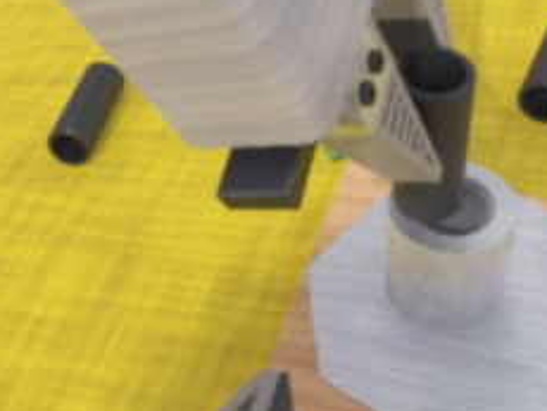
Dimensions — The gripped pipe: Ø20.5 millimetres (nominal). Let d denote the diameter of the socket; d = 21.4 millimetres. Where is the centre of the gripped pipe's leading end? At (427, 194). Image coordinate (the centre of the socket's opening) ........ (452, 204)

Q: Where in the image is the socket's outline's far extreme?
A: (455, 178)
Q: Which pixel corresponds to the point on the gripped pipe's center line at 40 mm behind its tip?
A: (433, 95)
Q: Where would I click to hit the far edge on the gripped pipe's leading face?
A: (430, 167)
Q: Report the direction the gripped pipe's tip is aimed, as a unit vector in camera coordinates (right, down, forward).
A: [-0.08, 0.53, 0.84]
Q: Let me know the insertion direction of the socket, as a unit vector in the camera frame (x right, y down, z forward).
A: [-0.09, 0.62, 0.78]
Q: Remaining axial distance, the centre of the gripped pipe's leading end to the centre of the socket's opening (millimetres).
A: 2 mm
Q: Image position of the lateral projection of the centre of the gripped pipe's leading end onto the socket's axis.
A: (453, 199)
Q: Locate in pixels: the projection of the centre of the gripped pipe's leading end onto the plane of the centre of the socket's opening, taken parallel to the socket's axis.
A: (426, 198)
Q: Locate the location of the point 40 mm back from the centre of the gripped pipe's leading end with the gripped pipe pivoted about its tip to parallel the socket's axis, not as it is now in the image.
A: (436, 84)
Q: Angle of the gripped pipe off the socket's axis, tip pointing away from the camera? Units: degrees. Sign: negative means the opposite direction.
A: +6
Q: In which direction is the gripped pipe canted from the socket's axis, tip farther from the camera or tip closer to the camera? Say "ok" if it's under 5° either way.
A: Farther
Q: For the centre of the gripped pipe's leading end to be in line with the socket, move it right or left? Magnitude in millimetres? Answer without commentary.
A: Right, 8 mm
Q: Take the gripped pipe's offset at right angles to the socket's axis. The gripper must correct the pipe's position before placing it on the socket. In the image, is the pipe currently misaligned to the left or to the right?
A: To the left
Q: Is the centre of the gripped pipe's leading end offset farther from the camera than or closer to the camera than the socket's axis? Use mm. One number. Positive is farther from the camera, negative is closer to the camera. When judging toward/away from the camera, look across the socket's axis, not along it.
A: +1
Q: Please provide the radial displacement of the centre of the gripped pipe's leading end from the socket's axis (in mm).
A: 8 mm
